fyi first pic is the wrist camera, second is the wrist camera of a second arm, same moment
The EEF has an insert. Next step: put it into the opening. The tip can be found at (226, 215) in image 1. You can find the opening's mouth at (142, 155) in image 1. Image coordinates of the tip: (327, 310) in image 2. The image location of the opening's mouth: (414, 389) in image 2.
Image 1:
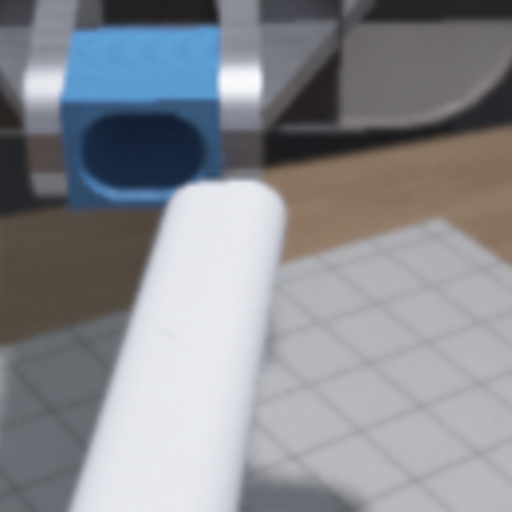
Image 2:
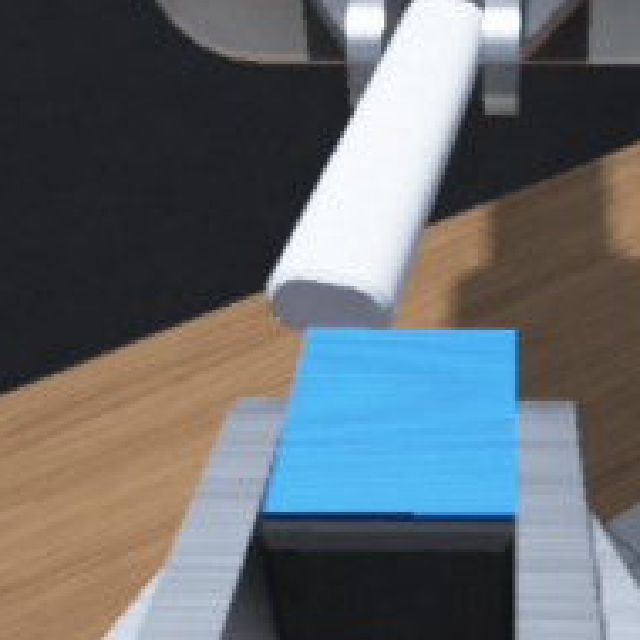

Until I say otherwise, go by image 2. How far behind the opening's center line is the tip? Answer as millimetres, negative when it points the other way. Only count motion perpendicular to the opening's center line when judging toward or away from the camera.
2.8
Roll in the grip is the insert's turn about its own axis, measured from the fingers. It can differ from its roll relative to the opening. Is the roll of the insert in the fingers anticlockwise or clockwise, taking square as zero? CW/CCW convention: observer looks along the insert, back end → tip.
anticlockwise
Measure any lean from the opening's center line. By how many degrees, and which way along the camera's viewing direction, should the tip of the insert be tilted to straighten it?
1.6° toward the camera
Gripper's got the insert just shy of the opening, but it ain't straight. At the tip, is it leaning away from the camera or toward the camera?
Away
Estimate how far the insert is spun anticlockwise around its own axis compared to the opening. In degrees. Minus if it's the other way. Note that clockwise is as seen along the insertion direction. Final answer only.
6.5
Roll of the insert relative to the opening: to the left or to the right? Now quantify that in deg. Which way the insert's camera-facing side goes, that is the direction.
right, 6.5°
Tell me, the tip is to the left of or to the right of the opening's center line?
left
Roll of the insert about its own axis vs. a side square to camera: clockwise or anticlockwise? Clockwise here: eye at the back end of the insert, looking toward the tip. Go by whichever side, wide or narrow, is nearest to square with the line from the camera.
clockwise
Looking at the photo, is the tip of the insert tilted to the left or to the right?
To the left.
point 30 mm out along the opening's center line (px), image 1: (128, 292)
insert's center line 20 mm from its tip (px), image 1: (202, 314)
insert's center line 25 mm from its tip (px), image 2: (380, 184)
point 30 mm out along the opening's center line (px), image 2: (433, 213)
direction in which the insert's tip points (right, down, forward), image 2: [-0.13, 0.58, -0.81]
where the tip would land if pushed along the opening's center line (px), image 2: (308, 396)
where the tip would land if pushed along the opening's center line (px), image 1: (226, 161)
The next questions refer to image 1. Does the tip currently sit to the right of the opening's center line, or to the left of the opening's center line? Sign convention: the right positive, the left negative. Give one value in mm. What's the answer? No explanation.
9.9
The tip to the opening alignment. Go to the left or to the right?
left
